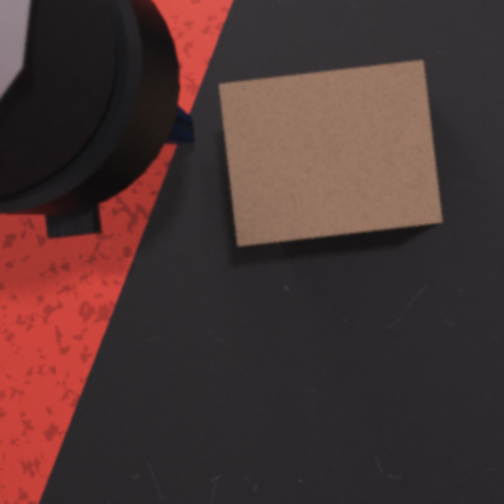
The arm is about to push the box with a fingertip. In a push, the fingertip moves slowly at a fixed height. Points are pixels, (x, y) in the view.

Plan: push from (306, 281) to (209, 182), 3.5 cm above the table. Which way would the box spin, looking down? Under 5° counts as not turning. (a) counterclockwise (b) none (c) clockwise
c
